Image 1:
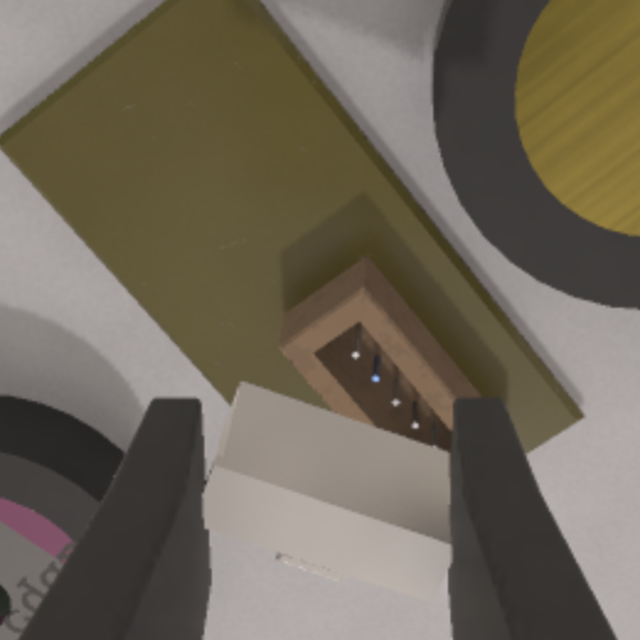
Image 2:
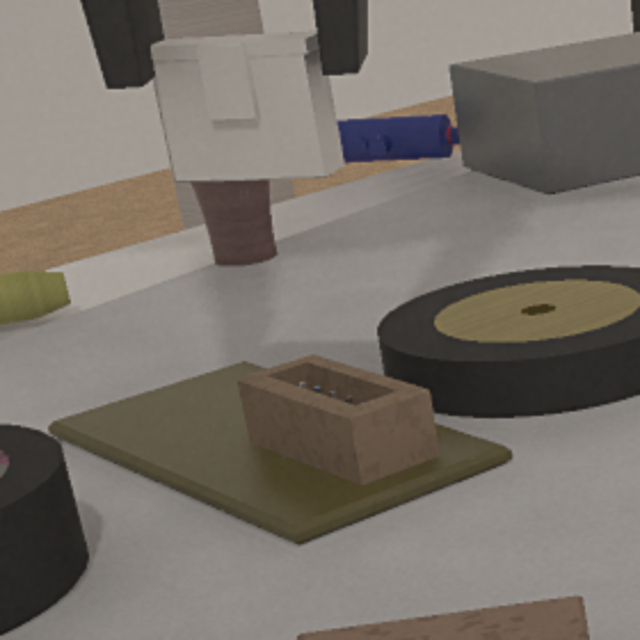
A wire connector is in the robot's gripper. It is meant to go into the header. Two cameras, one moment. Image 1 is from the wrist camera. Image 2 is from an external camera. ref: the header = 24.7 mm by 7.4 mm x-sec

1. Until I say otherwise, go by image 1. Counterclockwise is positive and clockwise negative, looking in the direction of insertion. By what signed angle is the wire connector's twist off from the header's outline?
+32.0°
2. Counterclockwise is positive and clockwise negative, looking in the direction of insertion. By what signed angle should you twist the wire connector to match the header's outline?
-32.0°
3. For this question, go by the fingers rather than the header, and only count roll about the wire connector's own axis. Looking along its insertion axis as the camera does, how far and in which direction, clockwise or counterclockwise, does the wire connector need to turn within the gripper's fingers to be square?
It needs to turn 20.3° counterclockwise in the fingers.
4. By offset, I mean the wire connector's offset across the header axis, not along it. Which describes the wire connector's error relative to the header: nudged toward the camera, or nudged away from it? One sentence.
It's nudged toward the camera.
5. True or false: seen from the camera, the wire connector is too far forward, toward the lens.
True
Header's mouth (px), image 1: [395, 407]
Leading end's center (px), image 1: [335, 441]
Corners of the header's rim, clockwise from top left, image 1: [312, 353], [359, 320], [475, 460], [429, 489]
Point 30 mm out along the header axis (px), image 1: [390, 530]
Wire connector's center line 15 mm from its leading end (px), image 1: [328, 511]
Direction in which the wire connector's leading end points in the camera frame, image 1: [0.04, -0.50, 0.86]
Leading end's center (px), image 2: [260, 175]
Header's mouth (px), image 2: [330, 383]
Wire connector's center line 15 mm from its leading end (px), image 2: [240, 71]
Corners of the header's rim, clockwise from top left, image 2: [265, 375], [307, 362], [398, 390], [355, 405]
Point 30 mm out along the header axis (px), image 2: [293, 182]
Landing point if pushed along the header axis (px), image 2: [297, 365]
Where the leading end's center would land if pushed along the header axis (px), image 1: [348, 328]
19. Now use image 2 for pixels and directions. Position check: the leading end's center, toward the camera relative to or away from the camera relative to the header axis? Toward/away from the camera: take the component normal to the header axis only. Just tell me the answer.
Away
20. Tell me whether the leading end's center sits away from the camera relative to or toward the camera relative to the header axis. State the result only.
Away
